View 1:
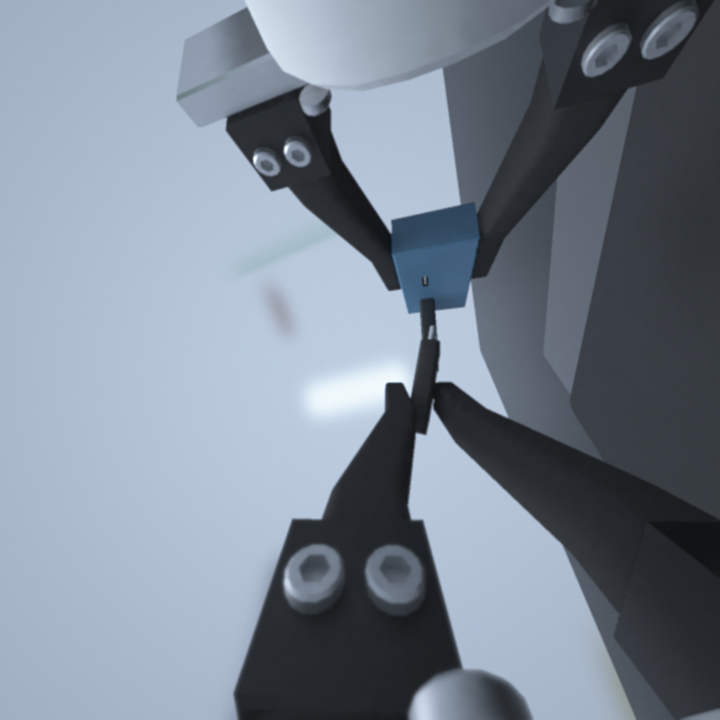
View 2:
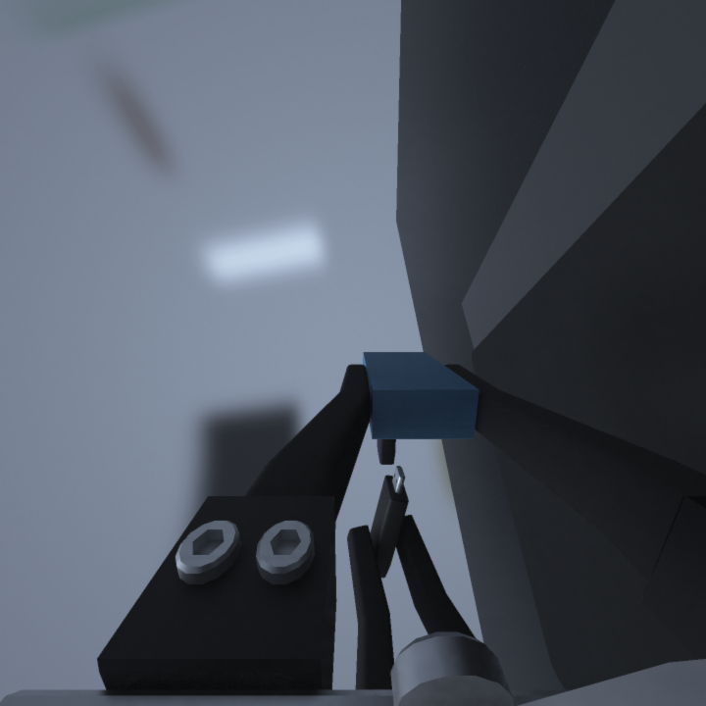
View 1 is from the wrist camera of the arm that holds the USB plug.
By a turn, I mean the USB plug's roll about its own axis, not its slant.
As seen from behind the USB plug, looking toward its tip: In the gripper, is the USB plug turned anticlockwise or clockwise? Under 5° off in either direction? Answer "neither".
anticlockwise

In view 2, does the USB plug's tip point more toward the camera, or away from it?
toward

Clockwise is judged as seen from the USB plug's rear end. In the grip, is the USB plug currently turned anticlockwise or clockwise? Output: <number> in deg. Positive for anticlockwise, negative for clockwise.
+15

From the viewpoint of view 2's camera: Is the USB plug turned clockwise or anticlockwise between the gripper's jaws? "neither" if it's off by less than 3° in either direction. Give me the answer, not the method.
clockwise
